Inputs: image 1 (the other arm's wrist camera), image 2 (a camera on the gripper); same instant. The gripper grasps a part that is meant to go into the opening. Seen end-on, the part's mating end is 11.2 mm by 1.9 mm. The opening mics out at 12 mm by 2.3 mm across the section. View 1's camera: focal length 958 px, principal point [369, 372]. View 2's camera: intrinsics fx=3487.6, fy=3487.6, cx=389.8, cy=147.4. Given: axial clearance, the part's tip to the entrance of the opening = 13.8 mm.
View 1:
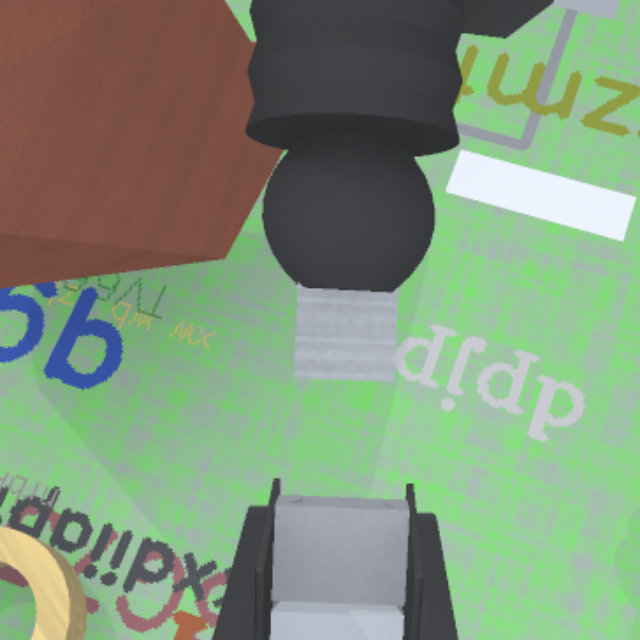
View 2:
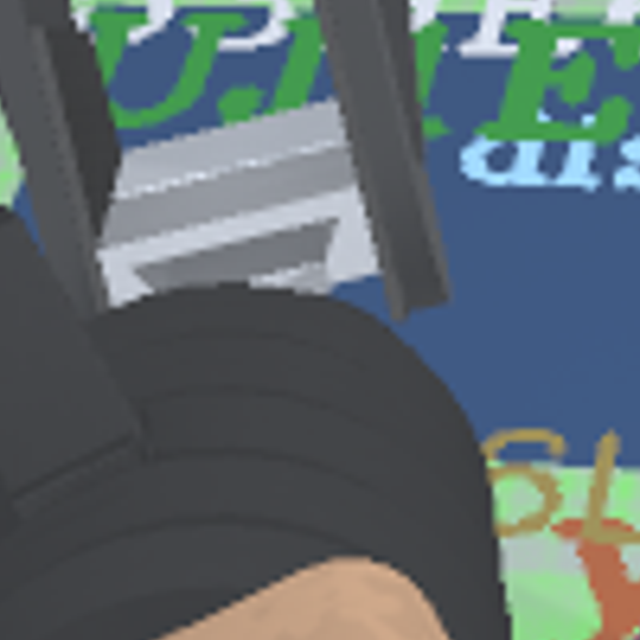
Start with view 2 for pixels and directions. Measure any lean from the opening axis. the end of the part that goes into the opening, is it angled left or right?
left
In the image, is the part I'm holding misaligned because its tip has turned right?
No
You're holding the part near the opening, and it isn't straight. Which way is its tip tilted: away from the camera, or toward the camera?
toward
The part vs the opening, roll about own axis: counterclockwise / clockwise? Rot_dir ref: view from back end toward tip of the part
Counterclockwise
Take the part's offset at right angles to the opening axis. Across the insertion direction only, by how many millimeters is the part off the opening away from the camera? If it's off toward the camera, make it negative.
-0.7 mm
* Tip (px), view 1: [342, 379]
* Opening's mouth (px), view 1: [342, 502]
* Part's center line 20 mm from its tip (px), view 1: [350, 195]
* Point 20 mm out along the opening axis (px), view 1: [350, 323]
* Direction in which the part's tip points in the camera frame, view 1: [-0.04, 1.00, 0.04]
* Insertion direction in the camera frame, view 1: [-0.05, 0.99, 0.11]
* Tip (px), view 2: [238, 322]
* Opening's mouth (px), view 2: [238, 261]
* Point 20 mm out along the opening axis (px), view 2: [224, 371]
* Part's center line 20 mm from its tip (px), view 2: [232, 476]
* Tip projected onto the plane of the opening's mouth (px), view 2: [247, 249]
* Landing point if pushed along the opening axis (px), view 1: [337, 503]
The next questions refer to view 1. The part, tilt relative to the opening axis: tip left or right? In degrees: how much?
0.2 degrees right
